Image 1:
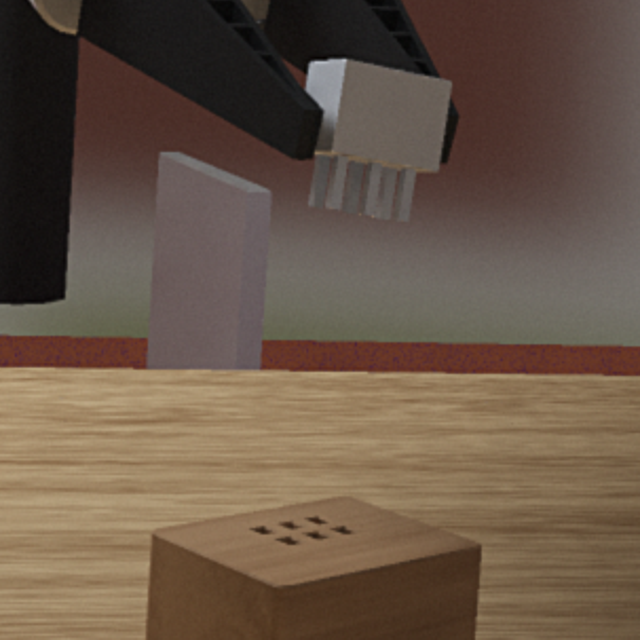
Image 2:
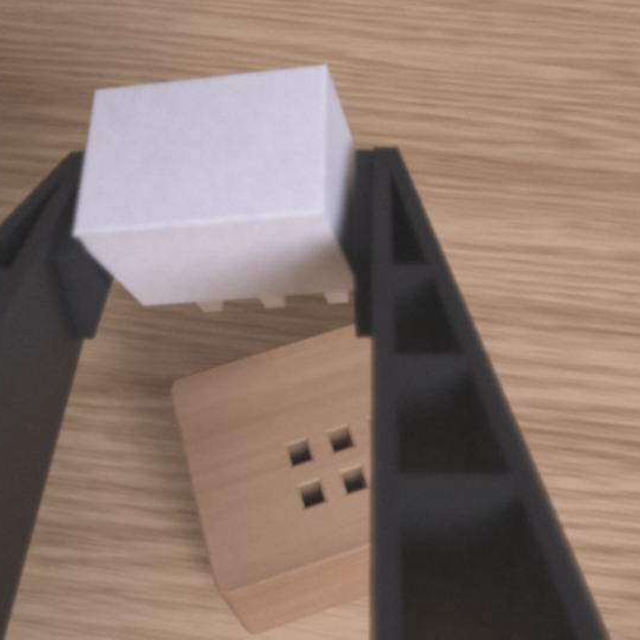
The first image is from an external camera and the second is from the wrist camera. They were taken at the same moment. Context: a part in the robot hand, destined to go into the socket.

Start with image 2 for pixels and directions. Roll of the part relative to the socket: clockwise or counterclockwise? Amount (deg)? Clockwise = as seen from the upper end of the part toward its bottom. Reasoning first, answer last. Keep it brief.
Across its bottom, its midline runs from (206,274) to (348,263)
Matched to the socket, that would run from (208,295) to (344,242)
So it's rolled about 19° clockwise
Answer: 19° clockwise

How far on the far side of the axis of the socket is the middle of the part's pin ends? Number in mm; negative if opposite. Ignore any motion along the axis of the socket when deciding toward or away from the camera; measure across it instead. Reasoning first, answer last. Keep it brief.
Image 2: bottom at (276,268), socket at (347,458)
Image 1: bottom at (357,214), socket at (305,530)
Let g be the gap along the axis, d the offset away from image 2's camera, and s the offset to the right in image 2
s ≈ -5.9 mm
In image 2 it looks 24.0 mm out along the axis: 0.31 g + 0.95 d + 0.05 s = 24.0
In image 1 it looks 65.7 mm out along the axis: 0.96 g - 0.23 d - 0.17 s = 65.7
Solving: g = 68.2 mm, d = 3.3 mm
Answer: 3.3

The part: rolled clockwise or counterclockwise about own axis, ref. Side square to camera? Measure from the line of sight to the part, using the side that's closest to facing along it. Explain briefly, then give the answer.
Across its bottom, its midline runs from (206,274) to (348,263)
Square to the camera, that would run from (214,307) to (338,230)
So it's rolled about 31° clockwise
Answer: clockwise

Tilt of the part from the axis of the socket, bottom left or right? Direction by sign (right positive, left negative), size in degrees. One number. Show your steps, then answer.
Bottom at (276,268)
30 mm back along its center line: (202,148)
If it were straight, that would be at (247,123)
The difference has a component of 47.5 px left
At about 10.04 px/mm, that's 47.5 / 10.04 = 4.7 mm
Its upper end leans asin(4.7 / 30) = 9° that way, so its bottom points right
Answer: 9

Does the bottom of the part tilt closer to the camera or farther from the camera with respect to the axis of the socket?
farther

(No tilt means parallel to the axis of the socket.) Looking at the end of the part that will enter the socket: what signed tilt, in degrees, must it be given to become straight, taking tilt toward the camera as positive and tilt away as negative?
4°
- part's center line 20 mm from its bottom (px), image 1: (372,120)
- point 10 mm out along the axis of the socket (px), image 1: (308,484)
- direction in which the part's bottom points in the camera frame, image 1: [-0.16, 0.99, -0.06]
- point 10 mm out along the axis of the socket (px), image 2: (344,440)
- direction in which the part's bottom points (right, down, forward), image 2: [0.18, 0.47, 0.86]
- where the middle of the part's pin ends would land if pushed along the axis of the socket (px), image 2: (313,448)
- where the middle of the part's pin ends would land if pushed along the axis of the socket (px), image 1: (335,531)
